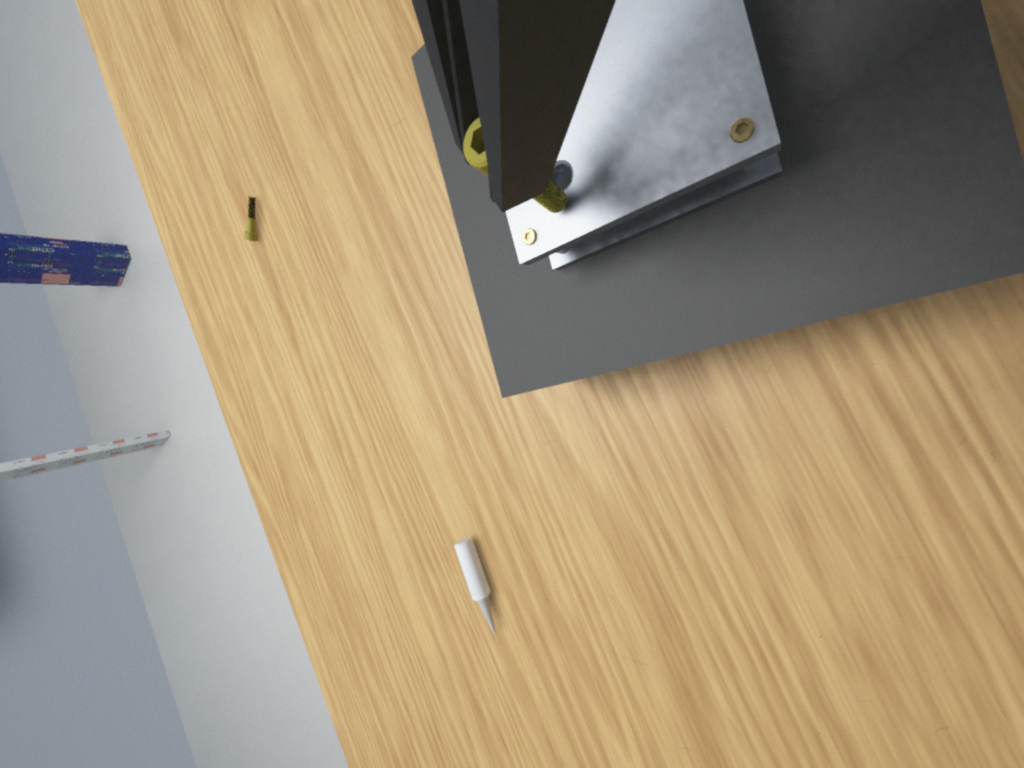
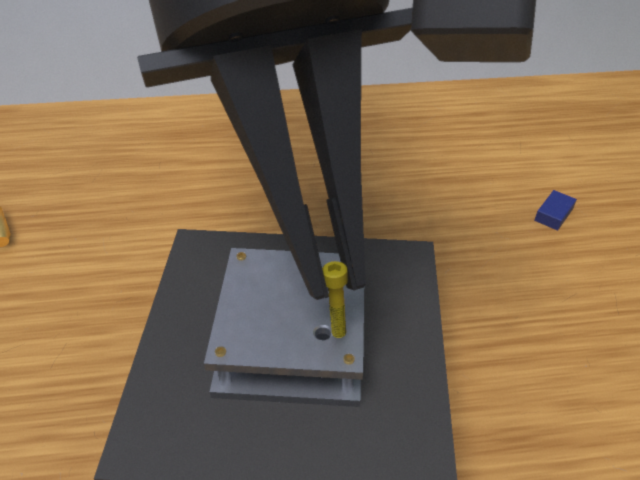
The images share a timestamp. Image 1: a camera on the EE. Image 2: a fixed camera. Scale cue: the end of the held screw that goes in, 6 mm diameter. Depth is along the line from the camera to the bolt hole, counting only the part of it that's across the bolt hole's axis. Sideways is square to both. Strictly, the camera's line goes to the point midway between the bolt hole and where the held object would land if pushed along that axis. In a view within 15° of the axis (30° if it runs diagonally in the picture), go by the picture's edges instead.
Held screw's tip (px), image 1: (556, 201)
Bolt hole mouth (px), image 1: (559, 176)
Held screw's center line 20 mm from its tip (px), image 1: (518, 169)
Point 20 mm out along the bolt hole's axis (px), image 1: (516, 152)
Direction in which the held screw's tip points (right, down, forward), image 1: [0.48, -0.04, 0.88]
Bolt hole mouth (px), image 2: (322, 332)
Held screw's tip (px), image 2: (339, 332)
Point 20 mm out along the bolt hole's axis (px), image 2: (323, 299)
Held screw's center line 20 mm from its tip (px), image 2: (336, 295)
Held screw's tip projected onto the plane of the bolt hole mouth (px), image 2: (338, 336)
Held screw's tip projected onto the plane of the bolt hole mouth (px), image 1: (560, 203)

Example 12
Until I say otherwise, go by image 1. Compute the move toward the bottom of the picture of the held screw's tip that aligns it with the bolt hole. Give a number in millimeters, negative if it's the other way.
-5

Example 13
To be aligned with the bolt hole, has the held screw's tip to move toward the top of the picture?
Yes

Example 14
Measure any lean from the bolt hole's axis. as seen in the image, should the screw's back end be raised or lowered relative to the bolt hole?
it should be lowered.

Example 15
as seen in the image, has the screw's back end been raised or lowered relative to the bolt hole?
it's been raised.
